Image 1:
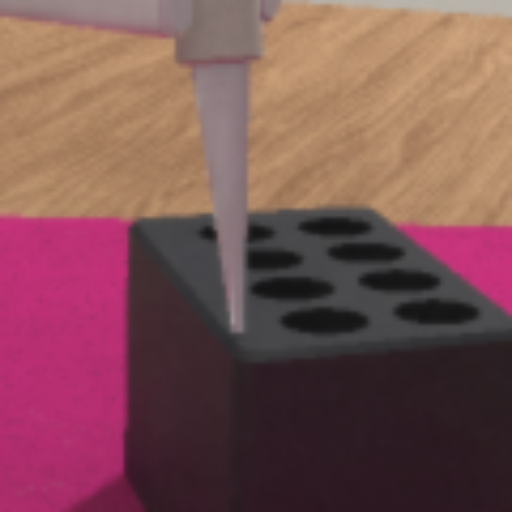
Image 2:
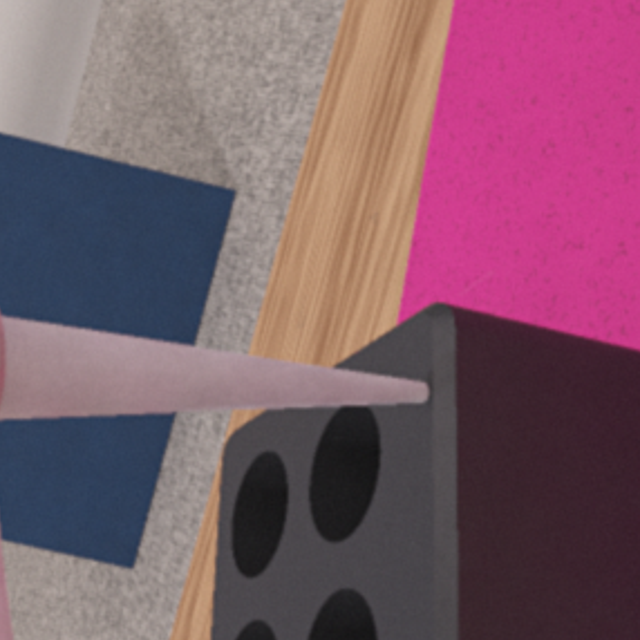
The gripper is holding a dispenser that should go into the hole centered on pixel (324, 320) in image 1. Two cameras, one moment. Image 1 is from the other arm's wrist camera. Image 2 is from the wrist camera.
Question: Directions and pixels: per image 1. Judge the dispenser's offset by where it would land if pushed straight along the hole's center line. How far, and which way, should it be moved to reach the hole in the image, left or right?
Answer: 13.9 mm right
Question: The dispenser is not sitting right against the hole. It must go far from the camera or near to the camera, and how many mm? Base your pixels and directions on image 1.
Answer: Far from the camera, by 7.8 mm.
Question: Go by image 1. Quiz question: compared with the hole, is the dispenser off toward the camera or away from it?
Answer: Toward it
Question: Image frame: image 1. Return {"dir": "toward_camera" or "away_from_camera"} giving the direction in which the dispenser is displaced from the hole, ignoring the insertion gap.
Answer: {"dir": "toward_camera"}
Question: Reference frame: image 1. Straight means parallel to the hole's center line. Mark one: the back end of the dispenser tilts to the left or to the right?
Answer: left
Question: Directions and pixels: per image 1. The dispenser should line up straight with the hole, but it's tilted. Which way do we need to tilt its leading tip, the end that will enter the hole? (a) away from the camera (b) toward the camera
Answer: a
